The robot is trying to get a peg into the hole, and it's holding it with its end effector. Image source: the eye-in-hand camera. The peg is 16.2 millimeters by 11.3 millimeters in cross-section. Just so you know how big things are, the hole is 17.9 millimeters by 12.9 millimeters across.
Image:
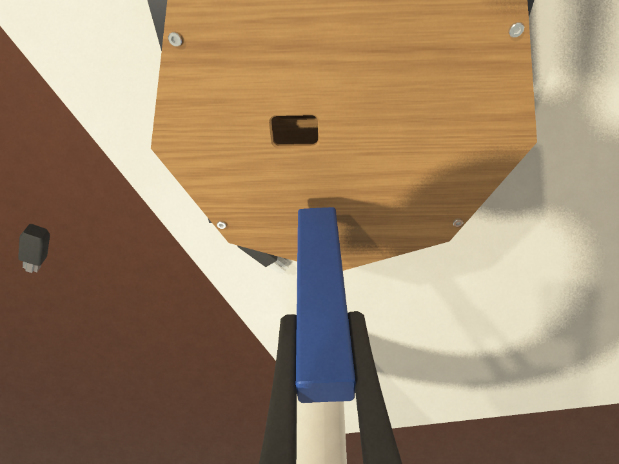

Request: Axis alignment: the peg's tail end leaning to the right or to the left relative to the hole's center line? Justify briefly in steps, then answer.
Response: Leading end at [317, 217]
50 mm back along its center line: [321, 307]
If it were straight, that would be at [315, 314]
The difference has a component of 5.2 px to the right
At about 2.95 px/mm, that's 5.2 / 2.95 = 1.8 mm
Its tail end leans asin(1.8 / 50) = 2° that way, so its leading end points to the left
Final answer: right
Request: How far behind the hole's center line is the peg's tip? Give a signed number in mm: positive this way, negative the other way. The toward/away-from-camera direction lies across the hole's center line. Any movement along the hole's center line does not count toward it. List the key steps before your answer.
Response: Leading end at [317, 217], hole at [295, 132]
Gap along the axis ≈ 9.0 mm
Pushed straight in, it lands at [317, 204]
Its miss has a component of 70.9 px away from the viewer
Scale that way ≈ 1.99 px/mm
Offset = 70.9 / 1.99 = 35.6 mm
Final answer: 35.6
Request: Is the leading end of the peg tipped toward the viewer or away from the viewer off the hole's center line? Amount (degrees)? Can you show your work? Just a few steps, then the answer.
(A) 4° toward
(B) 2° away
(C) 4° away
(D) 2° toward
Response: Leading end at [317, 217]
50 mm back along its center line: [321, 307]
If it were straight, that would be at [315, 314]
The difference has a component of 6.3 px toward the viewer
At about 1.75 px/mm, that's 6.3 / 1.75 = 3.6 mm
Its tail end leans asin(3.6 / 50) = 4° that way, so its leading end points away from the viewer
Final answer: C
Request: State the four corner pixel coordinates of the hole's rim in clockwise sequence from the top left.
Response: [270, 117], [317, 116], [318, 146], [273, 147]
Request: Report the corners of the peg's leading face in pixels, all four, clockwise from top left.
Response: [298, 209], [334, 207], [334, 226], [300, 228]
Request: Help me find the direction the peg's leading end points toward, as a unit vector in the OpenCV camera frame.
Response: [-0.02, -0.63, 0.78]
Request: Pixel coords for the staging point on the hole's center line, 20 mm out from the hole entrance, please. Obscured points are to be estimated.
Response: [292, 160]
